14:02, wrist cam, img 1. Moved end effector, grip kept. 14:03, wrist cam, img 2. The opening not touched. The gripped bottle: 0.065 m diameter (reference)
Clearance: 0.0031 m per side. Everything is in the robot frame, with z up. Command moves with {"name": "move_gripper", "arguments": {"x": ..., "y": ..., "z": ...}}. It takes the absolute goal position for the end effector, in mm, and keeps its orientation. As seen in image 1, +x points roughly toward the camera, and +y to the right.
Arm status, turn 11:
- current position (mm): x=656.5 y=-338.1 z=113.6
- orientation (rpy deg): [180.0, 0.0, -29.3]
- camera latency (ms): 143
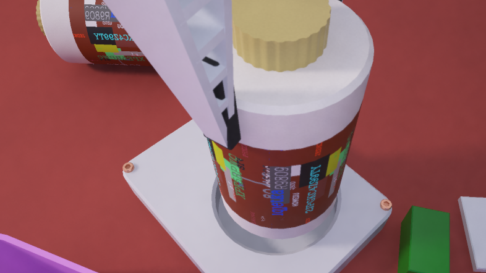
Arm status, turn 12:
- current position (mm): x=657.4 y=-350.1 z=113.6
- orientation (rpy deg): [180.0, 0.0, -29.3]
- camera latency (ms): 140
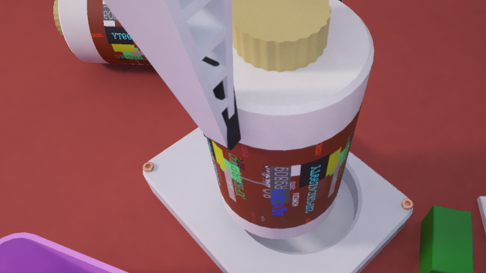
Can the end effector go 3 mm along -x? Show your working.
Now at x=657.4 y=-350.1 z=113.6
Move by x=-3.0 y=0.0 z=0.0
x: 657.4 - 3.0 = 654.4
y: -350.1 + 0.0 = -350.1
z: 113.6 + 0.0 = 113.6
=> {"name": "move_gripper", "arguments": {"x": 654.4, "y": -350.1, "z": 113.6}}
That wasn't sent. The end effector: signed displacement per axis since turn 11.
x=0.9 y=-12.0 z=0.0
